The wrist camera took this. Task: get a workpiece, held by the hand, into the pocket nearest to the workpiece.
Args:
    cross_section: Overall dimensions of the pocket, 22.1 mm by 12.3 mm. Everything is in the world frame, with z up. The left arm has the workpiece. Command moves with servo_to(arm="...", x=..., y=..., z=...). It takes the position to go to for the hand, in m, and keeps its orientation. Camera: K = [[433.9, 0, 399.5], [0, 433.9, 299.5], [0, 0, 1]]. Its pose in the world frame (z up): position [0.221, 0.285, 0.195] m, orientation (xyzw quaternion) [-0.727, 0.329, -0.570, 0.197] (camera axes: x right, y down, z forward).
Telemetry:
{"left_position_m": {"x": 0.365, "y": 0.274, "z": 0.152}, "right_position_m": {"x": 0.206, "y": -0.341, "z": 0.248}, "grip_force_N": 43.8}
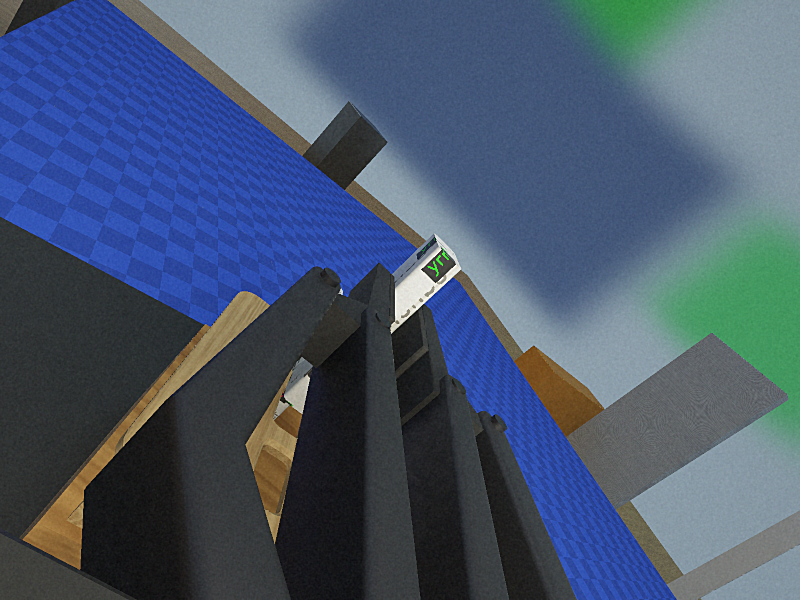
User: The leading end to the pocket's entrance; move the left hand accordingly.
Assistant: servo_to(arm="left", x=0.365, y=0.270, z=0.145)
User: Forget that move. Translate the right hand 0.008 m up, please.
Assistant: servo_to(arm="right", x=0.206, y=-0.341, z=0.256)
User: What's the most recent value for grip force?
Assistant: 43.8 N
